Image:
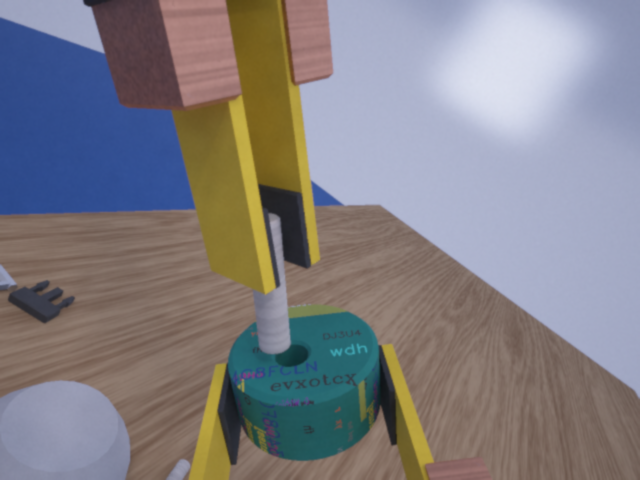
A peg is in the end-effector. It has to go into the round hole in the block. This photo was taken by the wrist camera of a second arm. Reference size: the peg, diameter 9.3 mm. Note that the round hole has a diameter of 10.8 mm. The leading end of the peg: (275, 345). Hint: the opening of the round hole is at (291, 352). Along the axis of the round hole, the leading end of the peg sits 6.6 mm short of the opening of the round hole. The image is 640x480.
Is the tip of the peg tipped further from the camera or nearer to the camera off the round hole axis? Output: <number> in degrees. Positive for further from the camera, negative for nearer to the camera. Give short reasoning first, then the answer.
If it were straight, the peg would be seen about 52° from end-on
It's seen about 54° from end-on
Its back end leans 54 - 52 = 2° further from the camera, so its tip points nearer to the camera
So: -2

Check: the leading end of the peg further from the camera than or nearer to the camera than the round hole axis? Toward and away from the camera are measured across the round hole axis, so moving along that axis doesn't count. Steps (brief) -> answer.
Tip at (275, 345), round hole at (291, 352)
Gap along the axis ≈ 6.6 mm
Pushed straight in, it lands at (277, 362)
Its miss has a component of 7.2 px nearer to the camera
Scale that way ≈ 2.11 px/mm
Offset = 7.2 / 2.11 = 3.4 mm
So: Nearer

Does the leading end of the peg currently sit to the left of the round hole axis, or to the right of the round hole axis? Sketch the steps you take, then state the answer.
Tip at (275, 345), round hole at (291, 352)
Gap along the axis ≈ 6.6 mm
Pushed straight in, it lands at (277, 362)
Its miss has a component of 14.9 px to the left
Scale that way ≈ 3.24 px/mm
Offset = 14.9 / 3.24 = 4.6 mm
So: Left

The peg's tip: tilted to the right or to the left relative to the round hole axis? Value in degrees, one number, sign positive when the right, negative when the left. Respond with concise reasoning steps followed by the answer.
Tip at (275, 345)
10 mm back along its center line: (272, 317)
If it were straight, that would be at (270, 318)
The difference has a component of 1.9 px to the right
At about 3.47 px/mm, that's 1.9 / 3.47 = 0.5 mm
Its back end leans asin(0.5 / 10) = 3° that way, so its tip points to the left
So: -3
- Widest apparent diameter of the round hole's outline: 34 px
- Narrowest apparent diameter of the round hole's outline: 22 px
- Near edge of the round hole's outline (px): (293, 364)
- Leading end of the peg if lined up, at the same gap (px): (288, 336)
